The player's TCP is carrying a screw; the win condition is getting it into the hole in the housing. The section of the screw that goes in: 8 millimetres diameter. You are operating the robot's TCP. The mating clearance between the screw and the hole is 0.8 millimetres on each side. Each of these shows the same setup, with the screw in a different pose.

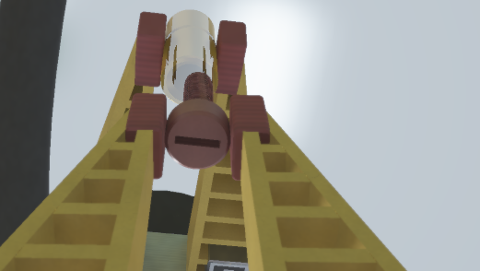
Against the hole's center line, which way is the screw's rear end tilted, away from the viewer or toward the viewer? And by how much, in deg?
Toward, 6 degrees
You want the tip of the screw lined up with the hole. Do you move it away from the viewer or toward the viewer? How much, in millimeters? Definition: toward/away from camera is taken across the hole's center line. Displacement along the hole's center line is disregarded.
0.0 mm
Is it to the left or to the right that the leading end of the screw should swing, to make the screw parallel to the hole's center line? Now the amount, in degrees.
Left, 1 degree
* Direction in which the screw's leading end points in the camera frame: [0.00, -0.40, 0.92]
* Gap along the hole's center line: 1.4 mm

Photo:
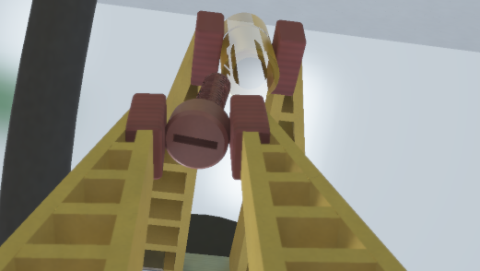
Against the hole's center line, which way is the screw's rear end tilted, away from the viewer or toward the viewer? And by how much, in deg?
Toward, 1 degree
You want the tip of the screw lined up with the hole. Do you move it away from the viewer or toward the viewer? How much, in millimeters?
Toward, 1.3 mm
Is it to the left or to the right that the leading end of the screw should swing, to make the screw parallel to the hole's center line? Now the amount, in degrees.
Left, 10 degrees
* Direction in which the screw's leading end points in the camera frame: [0.17, -0.39, 0.90]
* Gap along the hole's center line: 0.8 mm

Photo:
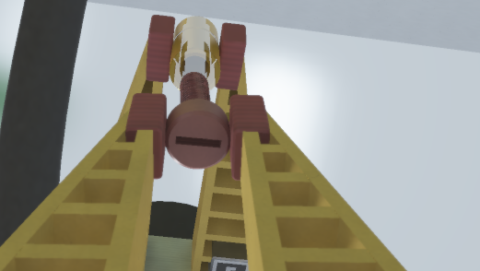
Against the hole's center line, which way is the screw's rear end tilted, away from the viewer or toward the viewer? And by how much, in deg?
0 degrees
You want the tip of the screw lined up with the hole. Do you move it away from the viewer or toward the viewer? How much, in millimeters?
Away, 5.5 mm
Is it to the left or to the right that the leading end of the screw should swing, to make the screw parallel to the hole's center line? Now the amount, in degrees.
Right, 2 degrees
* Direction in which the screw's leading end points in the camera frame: [-0.04, -0.40, 0.92]
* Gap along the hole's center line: 23.2 mm

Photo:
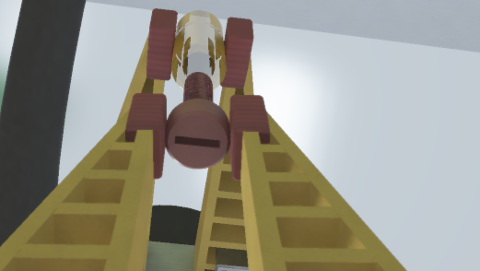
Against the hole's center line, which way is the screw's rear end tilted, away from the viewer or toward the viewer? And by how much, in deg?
0 degrees
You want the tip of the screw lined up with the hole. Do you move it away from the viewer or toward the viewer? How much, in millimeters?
0.0 mm
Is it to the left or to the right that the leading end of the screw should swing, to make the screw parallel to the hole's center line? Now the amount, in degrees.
0 degrees
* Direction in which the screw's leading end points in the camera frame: [0.00, -0.40, 0.92]
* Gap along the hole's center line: 11.4 mm

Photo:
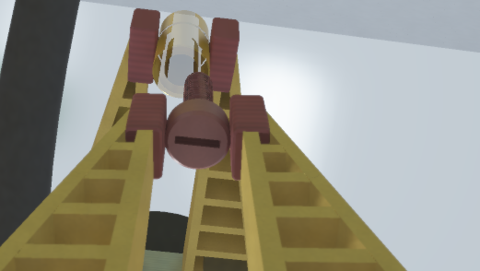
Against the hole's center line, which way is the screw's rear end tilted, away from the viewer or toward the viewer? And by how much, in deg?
0 degrees
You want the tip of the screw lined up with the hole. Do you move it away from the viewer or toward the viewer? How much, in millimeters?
Toward, 2.3 mm
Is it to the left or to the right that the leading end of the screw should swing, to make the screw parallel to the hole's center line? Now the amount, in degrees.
0 degrees
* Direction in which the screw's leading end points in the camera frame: [0.00, -0.40, 0.92]
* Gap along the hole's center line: 2.5 mm

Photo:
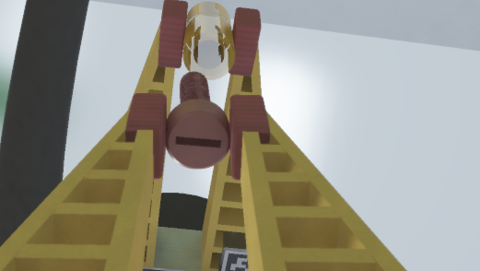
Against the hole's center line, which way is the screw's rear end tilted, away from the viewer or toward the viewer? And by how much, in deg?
0 degrees
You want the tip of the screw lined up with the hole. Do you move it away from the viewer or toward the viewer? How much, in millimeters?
Toward, 0.2 mm
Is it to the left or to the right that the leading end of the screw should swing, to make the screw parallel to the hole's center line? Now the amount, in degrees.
Right, 3 degrees
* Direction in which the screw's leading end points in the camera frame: [-0.04, -0.40, 0.91]
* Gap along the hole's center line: 21.2 mm

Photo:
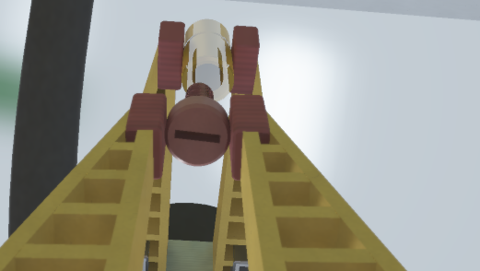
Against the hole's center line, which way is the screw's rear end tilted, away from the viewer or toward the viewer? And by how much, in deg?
Toward, 10 degrees
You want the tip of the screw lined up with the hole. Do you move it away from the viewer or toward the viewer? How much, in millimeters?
Away, 2.7 mm
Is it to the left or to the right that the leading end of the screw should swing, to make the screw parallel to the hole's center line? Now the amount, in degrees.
0 degrees
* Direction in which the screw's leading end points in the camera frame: [0.01, -0.27, 0.96]
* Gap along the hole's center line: 16.7 mm

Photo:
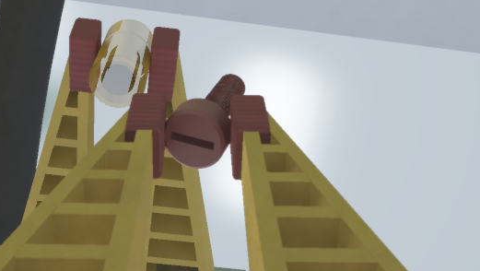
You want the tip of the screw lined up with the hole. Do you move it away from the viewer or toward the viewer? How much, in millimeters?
Away, 3.8 mm
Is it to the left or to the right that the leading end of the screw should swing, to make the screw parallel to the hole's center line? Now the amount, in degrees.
Left, 18 degrees
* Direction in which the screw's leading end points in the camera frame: [0.31, -0.37, 0.87]
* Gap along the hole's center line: 3.4 mm
